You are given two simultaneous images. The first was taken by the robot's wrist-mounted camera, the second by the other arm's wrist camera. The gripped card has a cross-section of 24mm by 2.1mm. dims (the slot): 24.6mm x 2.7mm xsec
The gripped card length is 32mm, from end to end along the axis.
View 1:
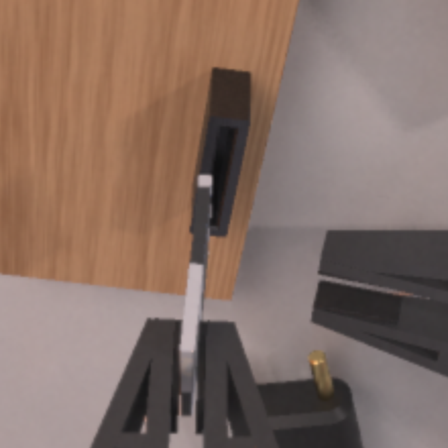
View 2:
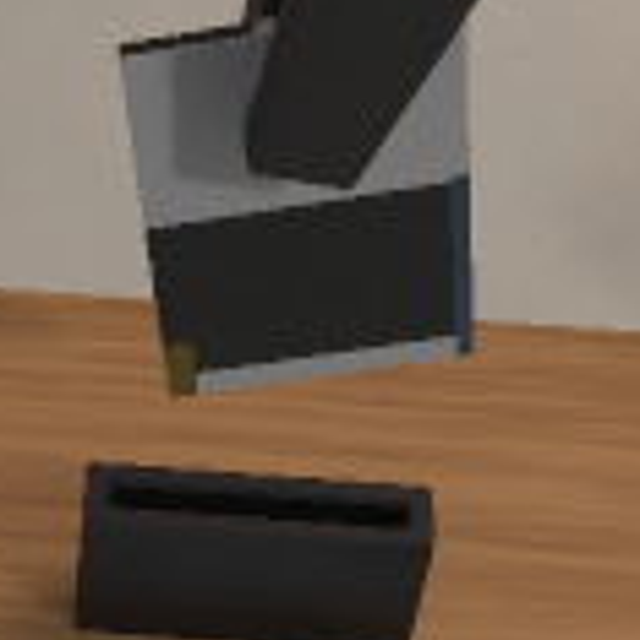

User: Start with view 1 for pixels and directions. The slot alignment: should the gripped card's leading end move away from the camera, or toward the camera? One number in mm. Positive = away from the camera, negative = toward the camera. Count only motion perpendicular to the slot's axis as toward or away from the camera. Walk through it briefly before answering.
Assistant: View 1: leading end at [204, 216], slot at [218, 180]
View 2: leading end at [318, 370], slot at [257, 503]
Let g be the gap along the axis, d the offset away from view 1's camera, and s the offset to the right in view 1
s ≈ -2.2 mm
In view 1 it looks 6.2 mm out along the axis: 0.68 g + 0.73 d + 0.01 s = 6.2
In view 2 it looks 3.0 mm across the axis (right is positive): -0.98 d + 0.21 s = 3.0
Solving: g = 12.9 mm, d = -3.5 mm
Final answer: 3.5
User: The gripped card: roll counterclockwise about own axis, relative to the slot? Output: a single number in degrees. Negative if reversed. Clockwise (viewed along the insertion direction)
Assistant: 6
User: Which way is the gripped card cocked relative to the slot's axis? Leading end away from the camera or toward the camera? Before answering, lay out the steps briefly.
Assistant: Leading end at [204, 216]
30 mm back along its center line: [187, 374]
If it were straight, that would be at [196, 354]
The difference has a component of 23.6 px away from the camera
At about 3.97 px/mm, that's 23.6 / 3.97 = 5.9 mm
Its back end leans asin(5.9 / 30) = 11° that way, so its leading end points toward the camera
Final answer: Toward
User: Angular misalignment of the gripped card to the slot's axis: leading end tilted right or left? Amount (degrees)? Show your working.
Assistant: Leading end at [204, 216]
30 mm back along its center line: [187, 374]
If it were straight, that would be at [196, 354]
The difference has a component of 7.6 px left
At about 6.47 px/mm, that's 7.6 / 6.47 = 1.2 mm
Its back end leans asin(1.2 / 30) = 2° that way, so its leading end points right
Final answer: 2° right
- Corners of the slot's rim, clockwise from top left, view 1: [220, 127], [235, 129], [216, 228], [202, 226]
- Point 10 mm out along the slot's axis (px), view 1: [216, 219]
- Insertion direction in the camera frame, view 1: [0.04, -0.73, 0.68]
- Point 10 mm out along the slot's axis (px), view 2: [272, 415]
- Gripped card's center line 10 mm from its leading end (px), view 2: [310, 271]
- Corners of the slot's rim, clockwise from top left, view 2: [111, 481], [405, 503], [406, 525], [110, 503]
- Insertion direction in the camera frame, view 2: [0.01, 0.67, 0.74]
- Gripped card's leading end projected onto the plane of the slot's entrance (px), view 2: [297, 485]
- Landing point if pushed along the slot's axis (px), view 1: [207, 165]
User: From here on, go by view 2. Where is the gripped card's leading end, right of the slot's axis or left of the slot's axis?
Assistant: Right
